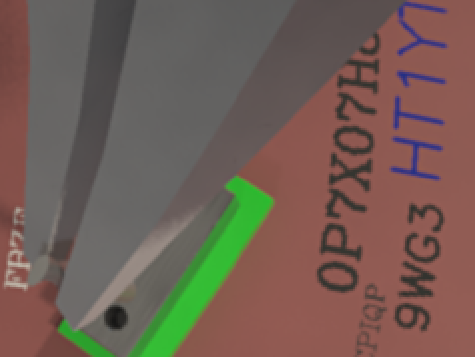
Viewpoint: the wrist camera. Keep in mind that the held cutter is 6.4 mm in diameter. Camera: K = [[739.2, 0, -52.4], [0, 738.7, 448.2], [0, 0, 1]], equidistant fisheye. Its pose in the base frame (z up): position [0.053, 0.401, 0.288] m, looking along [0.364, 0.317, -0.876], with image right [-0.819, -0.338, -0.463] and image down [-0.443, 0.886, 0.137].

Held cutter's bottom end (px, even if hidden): (124, 290)
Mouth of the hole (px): (115, 317)
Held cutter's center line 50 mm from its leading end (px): (64, 276)
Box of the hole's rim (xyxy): [103, 305, 127, 330]
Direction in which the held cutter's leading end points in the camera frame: [0.46, -0.14, 0.88]
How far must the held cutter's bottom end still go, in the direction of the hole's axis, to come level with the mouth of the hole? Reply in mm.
Hard to tell when looking along the axis: about 12 to 35 mm. A look from the side would help.
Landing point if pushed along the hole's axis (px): (149, 297)
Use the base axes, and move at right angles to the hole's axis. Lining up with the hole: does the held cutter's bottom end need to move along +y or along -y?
+y
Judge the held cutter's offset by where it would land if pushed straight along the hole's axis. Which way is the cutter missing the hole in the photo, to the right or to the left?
It's missing it to the right.
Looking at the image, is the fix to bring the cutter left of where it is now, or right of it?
The fix is to bring it left.
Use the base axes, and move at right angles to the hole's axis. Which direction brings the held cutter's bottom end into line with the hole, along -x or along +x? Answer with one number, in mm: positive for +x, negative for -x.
7.4
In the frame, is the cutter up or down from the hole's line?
It's up from the line in the frame.
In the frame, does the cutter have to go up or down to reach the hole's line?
It has to go down in the frame.
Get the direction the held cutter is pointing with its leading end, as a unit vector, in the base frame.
[0.01, 0.00, -1.00]
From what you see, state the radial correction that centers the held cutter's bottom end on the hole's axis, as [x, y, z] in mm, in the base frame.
[7.4, 9.8, 0.0]
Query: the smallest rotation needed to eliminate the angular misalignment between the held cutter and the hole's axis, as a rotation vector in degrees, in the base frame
[0, 0, 0]
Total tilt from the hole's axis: 0°
